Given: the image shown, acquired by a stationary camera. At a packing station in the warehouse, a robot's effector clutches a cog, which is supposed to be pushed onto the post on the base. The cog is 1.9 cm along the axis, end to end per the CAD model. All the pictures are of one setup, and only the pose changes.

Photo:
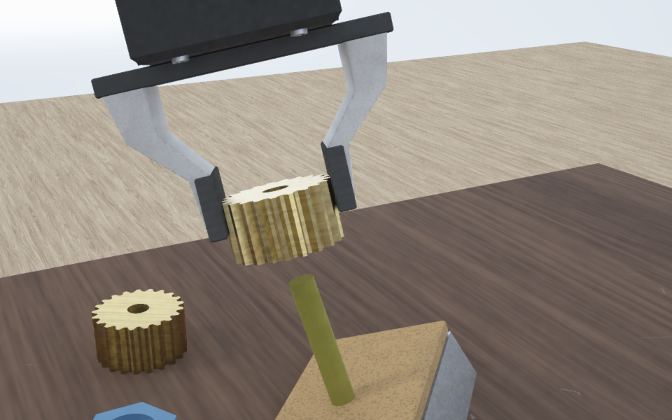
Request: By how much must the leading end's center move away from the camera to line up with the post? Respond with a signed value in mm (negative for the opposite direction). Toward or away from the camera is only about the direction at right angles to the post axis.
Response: 0.1
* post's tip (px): (300, 279)

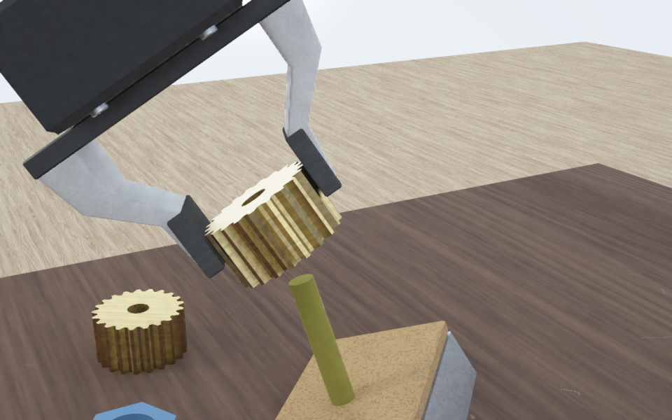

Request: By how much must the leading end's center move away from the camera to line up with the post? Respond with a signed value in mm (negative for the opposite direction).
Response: 18.4
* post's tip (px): (300, 279)

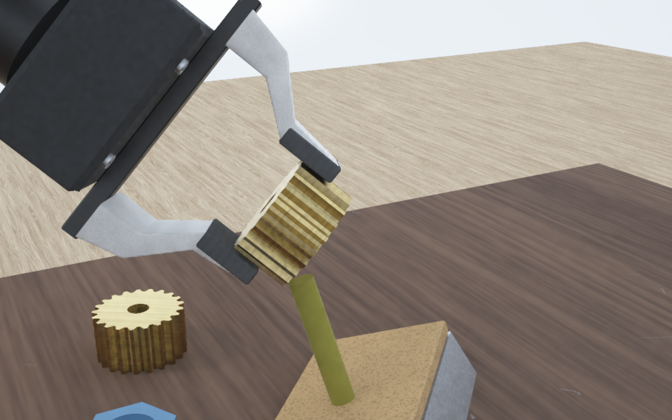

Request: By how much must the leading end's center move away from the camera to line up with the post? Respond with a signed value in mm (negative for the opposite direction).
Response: 1.8
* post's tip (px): (300, 279)

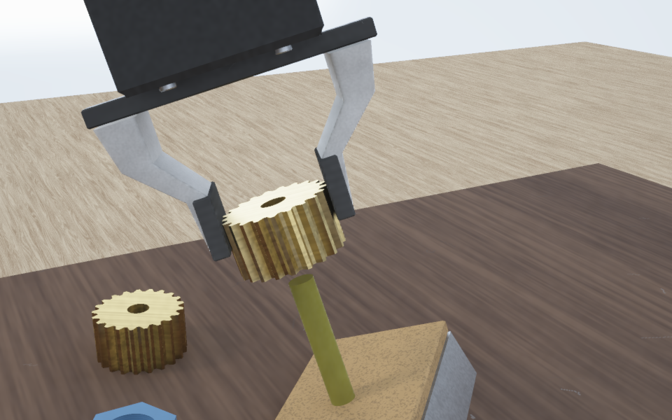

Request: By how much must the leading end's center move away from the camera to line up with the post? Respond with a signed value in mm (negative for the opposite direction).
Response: -3.2
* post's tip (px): (300, 279)
